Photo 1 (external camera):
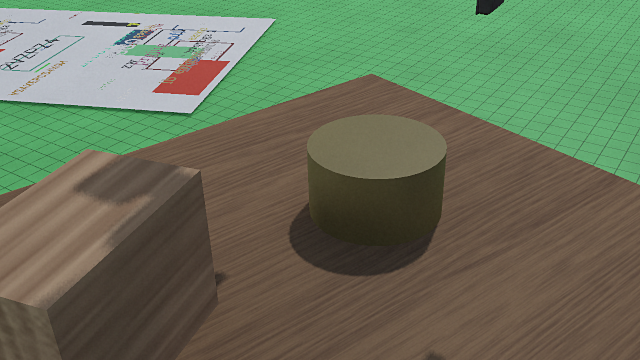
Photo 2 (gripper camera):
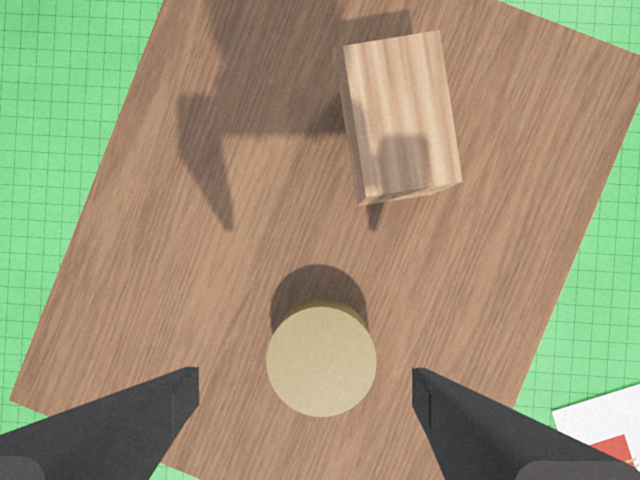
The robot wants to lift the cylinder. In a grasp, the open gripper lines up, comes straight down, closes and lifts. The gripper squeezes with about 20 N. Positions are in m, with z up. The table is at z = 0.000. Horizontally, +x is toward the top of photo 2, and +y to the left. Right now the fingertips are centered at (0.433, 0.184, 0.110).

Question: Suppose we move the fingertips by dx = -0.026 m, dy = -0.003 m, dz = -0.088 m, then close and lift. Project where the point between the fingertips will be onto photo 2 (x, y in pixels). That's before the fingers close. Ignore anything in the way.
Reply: (317, 374)

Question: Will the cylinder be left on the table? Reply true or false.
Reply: false
